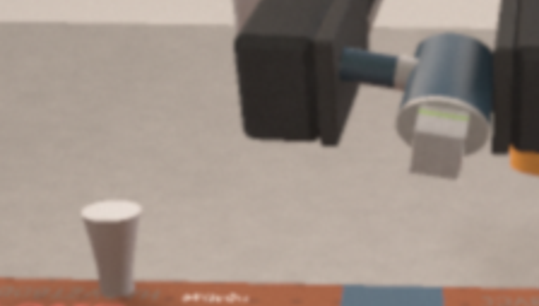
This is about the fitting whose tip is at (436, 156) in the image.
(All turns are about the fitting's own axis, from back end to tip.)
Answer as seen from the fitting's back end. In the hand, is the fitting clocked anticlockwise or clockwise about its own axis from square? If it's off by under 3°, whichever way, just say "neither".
Anticlockwise
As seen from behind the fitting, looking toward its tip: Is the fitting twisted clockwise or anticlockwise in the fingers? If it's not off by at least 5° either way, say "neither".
Anticlockwise
